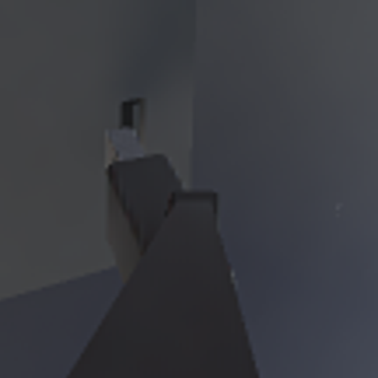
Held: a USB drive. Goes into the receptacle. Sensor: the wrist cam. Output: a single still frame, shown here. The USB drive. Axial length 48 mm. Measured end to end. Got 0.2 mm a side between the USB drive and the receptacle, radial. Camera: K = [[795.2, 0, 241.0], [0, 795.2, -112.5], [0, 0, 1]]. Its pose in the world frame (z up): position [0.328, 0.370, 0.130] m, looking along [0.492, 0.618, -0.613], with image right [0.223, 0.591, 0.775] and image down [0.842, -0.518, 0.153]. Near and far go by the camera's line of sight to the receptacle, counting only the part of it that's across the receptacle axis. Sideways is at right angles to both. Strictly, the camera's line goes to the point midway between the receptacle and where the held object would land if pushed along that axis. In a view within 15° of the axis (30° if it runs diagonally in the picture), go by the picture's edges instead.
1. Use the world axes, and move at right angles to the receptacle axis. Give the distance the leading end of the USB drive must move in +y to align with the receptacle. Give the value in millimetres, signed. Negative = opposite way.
4.8

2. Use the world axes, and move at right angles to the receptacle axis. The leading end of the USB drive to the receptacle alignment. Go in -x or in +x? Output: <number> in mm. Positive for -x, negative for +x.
-1.3

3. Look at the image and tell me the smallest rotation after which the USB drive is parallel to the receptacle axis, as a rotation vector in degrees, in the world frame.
[-6, 2, 0]

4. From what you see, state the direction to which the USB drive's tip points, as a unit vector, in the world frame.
[0.19, 0.44, -0.88]

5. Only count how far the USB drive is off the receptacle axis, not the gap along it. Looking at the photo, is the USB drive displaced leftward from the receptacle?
Yes

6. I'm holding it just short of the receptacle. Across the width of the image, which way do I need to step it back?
To the right.

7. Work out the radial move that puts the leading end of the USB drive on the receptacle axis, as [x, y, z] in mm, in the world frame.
[1.3, 4.8, 2.1]
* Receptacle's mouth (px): [133, 130]
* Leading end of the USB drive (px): [119, 159]
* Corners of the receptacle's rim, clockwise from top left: [121, 101], [146, 97], [144, 157], [120, 163]
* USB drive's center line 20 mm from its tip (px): [150, 225]
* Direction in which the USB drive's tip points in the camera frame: [-0.38, -0.20, 0.90]
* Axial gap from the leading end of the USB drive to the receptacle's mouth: 7.4 mm
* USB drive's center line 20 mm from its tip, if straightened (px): [163, 221]
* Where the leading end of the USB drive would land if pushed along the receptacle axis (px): [105, 140]
